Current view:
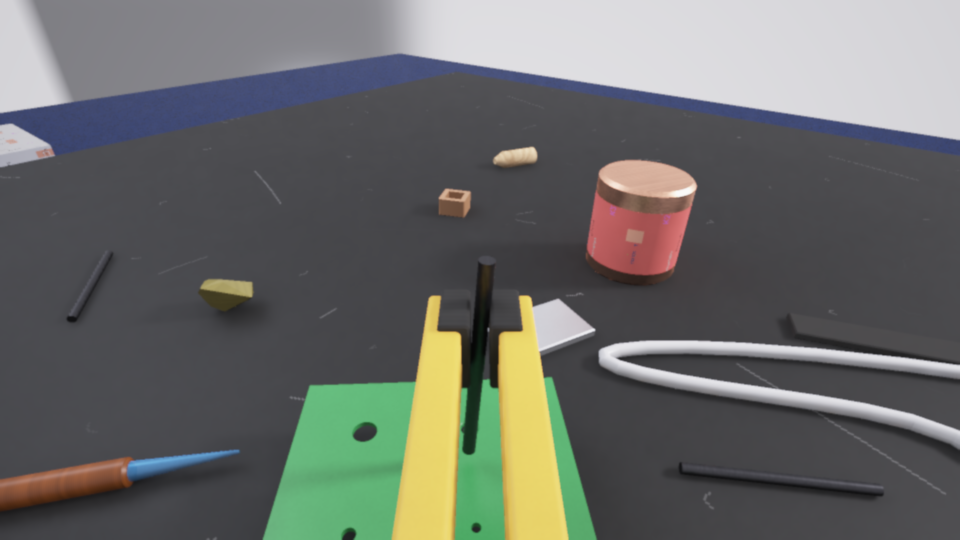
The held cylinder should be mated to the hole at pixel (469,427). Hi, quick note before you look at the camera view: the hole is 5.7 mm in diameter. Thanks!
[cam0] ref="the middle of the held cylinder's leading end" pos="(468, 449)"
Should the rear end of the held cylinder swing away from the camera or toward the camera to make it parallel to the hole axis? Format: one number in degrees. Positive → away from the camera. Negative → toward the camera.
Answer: 0

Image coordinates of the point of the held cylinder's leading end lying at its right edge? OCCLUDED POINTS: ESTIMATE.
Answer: (475, 449)

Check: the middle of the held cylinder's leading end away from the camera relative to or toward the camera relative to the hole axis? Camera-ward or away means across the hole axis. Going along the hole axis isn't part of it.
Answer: Toward

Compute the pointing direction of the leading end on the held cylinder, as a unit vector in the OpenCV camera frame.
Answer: [-0.08, 0.85, 0.52]

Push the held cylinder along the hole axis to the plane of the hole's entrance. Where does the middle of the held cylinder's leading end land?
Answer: (468, 459)

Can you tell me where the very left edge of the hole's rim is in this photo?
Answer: (460, 427)

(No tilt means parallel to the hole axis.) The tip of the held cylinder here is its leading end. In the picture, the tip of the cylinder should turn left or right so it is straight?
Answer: right

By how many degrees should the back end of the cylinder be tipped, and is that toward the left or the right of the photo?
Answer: 3°, toward the left.

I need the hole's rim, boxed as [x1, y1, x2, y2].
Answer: [460, 420, 478, 434]
